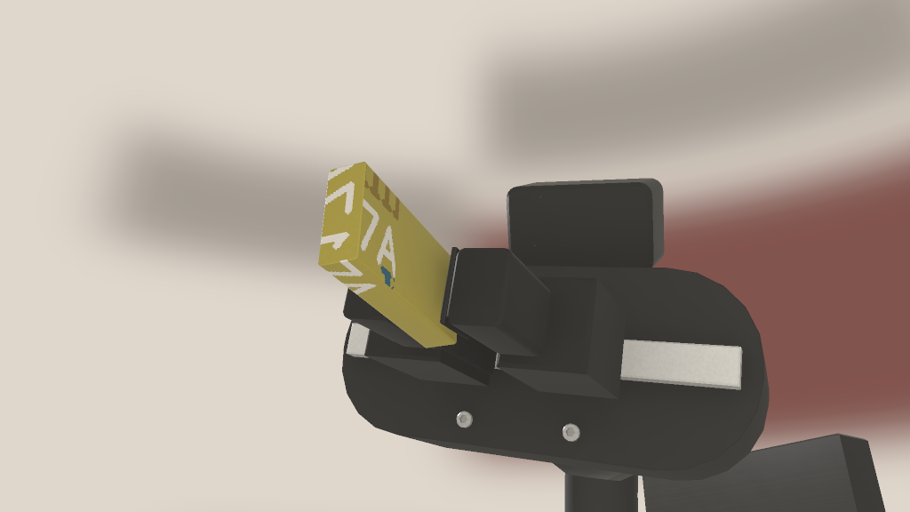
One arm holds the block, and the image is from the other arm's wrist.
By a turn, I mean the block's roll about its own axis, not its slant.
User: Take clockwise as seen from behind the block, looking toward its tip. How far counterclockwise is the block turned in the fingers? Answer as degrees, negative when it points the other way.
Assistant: -11
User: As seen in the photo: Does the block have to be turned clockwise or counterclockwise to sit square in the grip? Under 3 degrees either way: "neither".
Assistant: Clockwise
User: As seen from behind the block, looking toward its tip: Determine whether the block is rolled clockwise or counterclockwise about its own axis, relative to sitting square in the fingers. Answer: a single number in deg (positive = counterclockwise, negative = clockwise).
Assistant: -11
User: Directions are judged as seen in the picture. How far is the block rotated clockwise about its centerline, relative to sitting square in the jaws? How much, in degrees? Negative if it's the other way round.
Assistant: -11
